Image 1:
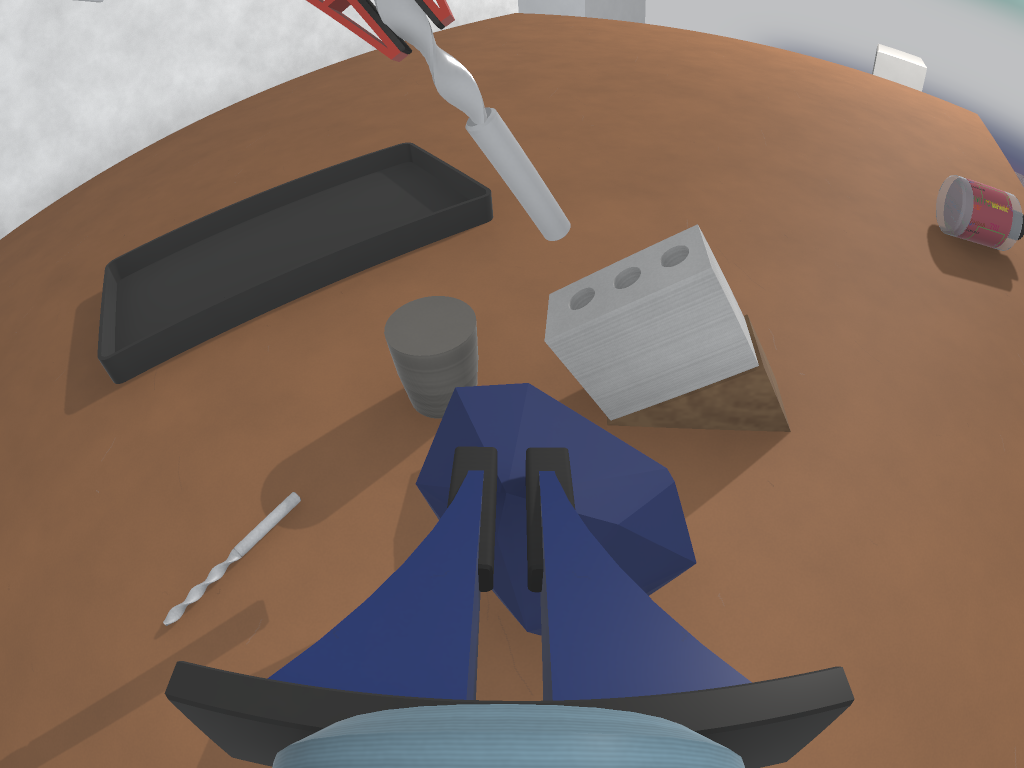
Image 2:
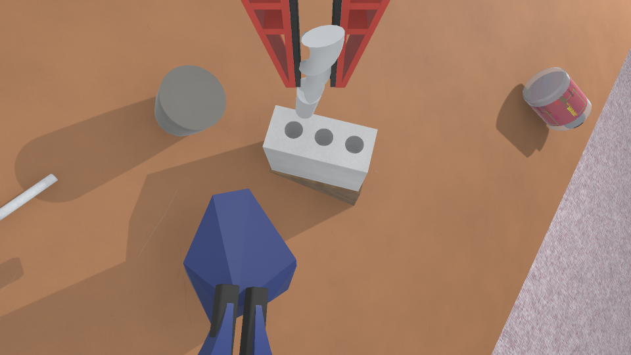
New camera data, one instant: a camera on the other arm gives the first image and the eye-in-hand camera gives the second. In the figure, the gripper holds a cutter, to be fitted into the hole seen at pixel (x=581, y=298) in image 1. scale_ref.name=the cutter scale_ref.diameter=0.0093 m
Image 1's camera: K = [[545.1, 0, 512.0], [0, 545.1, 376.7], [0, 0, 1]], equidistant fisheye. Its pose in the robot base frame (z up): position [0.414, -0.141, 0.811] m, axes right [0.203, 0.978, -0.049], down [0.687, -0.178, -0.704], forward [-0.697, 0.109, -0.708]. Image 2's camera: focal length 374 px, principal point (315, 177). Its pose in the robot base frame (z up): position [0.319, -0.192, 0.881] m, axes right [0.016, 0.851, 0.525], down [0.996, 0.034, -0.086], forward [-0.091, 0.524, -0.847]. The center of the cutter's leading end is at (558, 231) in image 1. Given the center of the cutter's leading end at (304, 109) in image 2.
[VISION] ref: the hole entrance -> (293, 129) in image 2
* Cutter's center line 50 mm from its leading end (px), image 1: (476, 113)
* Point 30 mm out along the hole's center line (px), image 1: (531, 232)
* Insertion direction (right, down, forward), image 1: [0.58, 0.62, 0.53]
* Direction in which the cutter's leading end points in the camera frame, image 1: [0.47, 0.44, 0.76]
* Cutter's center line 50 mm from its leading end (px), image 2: (309, 90)
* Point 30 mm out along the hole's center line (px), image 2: (290, 106)
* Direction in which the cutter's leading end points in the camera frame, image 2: [-0.06, -0.04, 1.00]
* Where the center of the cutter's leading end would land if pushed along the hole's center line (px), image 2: (306, 129)
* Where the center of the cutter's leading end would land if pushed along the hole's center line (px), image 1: (598, 287)
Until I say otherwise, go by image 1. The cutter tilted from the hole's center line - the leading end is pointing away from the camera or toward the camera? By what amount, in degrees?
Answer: Away, 18°
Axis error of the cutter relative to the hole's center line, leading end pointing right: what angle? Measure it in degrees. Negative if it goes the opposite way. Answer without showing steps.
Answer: -2
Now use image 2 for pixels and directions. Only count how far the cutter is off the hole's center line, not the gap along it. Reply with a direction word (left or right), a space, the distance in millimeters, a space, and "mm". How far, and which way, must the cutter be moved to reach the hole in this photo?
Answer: left 6.9 mm
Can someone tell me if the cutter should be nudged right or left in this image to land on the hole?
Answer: It should be nudged left.
